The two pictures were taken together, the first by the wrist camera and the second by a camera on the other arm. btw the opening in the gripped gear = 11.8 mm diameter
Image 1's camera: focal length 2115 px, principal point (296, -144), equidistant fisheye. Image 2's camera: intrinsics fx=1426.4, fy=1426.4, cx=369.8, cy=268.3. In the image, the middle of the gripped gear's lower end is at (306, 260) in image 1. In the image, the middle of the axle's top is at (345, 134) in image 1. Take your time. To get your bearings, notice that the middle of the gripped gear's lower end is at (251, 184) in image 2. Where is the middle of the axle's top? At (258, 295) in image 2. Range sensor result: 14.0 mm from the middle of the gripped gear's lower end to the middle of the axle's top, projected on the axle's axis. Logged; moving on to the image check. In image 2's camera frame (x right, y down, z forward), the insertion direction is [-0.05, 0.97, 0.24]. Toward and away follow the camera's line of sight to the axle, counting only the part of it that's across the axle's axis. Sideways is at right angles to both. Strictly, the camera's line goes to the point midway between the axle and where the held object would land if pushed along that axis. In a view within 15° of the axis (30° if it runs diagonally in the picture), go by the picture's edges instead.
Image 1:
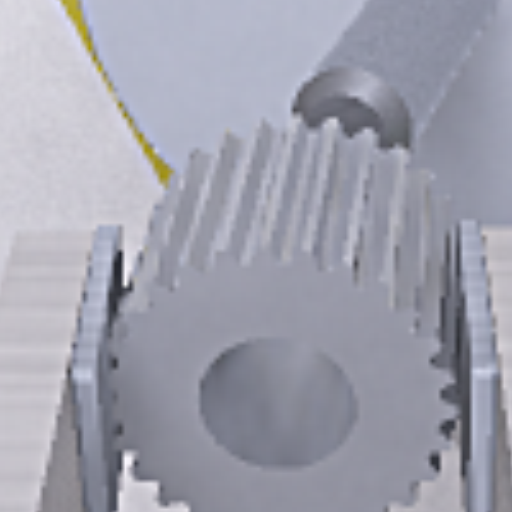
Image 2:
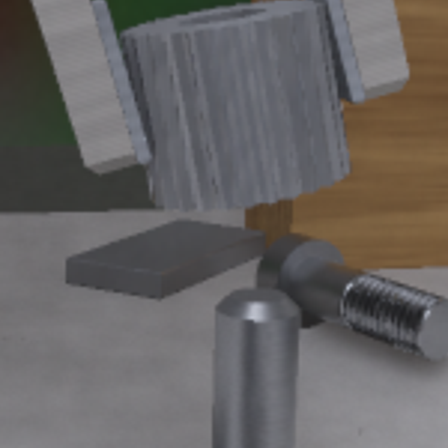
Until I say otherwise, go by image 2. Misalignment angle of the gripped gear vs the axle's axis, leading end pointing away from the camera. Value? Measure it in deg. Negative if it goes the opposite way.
+1
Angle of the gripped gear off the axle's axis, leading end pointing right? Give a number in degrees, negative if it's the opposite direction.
+12
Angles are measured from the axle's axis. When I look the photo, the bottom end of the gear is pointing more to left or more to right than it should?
right
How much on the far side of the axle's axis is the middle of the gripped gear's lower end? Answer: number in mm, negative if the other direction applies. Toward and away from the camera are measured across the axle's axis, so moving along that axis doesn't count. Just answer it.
+5
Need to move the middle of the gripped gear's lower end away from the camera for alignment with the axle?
No
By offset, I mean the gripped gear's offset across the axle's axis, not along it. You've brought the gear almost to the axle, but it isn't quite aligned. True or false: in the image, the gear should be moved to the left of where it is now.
False
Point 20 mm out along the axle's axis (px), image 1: (275, 237)
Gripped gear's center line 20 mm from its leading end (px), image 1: (280, 387)
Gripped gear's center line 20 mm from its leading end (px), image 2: (226, 35)
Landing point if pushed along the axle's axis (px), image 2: (248, 284)
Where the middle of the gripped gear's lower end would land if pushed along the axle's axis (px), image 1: (352, 187)
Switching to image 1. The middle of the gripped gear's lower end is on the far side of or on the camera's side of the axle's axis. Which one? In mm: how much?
Far side, 4 mm
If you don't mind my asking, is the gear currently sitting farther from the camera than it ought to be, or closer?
farther
